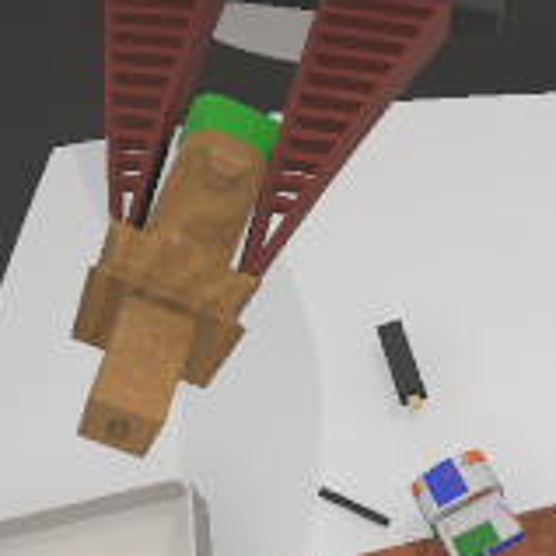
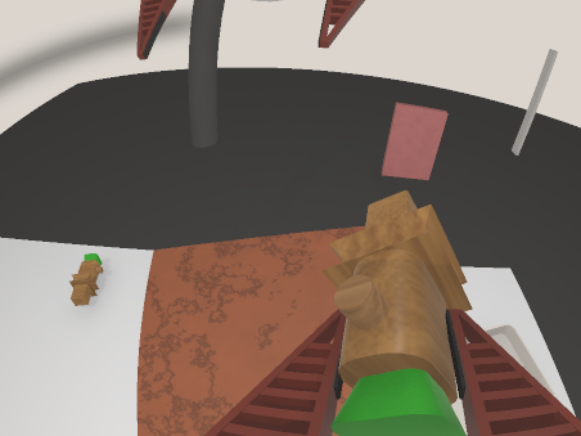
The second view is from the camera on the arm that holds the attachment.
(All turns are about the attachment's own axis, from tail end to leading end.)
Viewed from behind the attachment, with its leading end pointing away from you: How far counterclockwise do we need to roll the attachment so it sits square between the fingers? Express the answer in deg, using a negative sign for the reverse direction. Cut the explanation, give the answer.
-25
